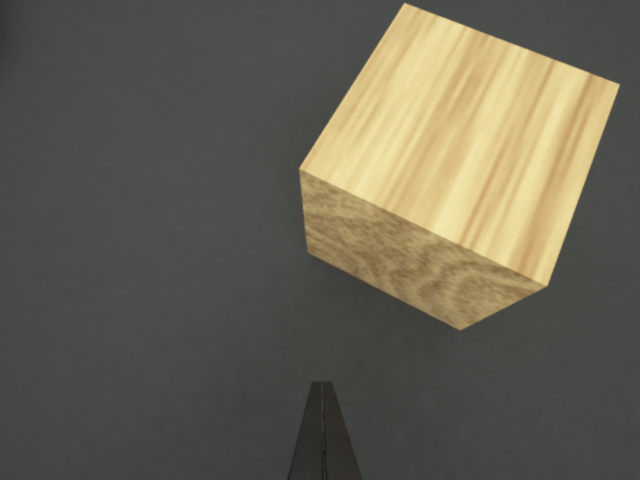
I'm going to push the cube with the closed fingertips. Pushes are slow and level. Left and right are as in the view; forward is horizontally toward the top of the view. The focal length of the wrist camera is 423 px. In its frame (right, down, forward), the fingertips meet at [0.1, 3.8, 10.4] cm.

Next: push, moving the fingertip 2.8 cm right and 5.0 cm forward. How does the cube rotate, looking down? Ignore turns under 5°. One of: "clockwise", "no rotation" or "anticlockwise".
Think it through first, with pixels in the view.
The push goes from [322, 394] to [420, 208].
In the view, it goes mostly up.
The center of mass is at [435, 183].
The push's line passes through the center of mass.
Pushing up, through the center of mass, slides it with almost no turn.
Answer: no rotation

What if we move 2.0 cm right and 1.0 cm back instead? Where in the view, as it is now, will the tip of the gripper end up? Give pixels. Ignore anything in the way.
[408, 439]
